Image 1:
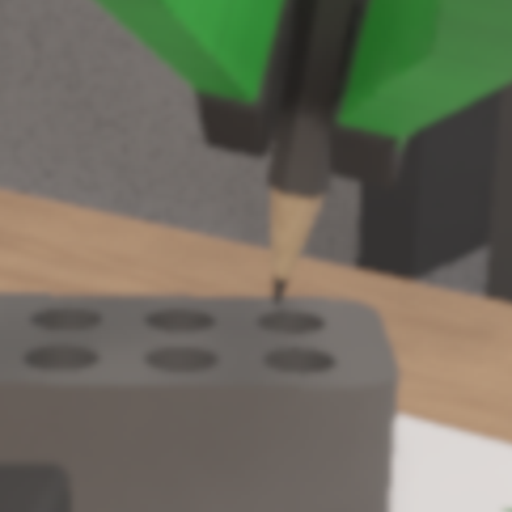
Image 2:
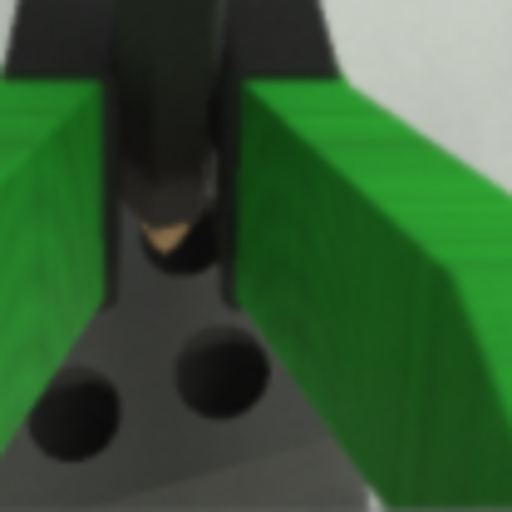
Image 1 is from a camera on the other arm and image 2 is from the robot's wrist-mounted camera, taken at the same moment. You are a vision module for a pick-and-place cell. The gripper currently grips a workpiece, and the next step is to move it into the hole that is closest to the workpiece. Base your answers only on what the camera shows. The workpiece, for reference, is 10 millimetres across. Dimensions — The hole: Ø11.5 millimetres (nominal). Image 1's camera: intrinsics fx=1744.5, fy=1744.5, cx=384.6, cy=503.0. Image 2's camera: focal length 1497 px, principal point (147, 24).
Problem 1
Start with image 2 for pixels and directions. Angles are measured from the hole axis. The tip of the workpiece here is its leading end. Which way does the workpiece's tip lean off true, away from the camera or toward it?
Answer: Away
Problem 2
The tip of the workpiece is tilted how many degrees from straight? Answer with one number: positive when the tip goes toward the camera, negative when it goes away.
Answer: -4°
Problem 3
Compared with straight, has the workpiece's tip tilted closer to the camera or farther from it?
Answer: Farther from the camera.
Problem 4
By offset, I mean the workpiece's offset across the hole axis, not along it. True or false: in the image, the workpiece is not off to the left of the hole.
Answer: False
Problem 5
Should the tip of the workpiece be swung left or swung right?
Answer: It should be swung right.
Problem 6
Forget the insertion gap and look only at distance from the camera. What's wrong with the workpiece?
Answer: Too close to the camera.
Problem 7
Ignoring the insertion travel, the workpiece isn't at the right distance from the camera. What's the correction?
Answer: Move it farther from the camera.
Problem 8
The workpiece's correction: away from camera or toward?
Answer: Away from the camera.
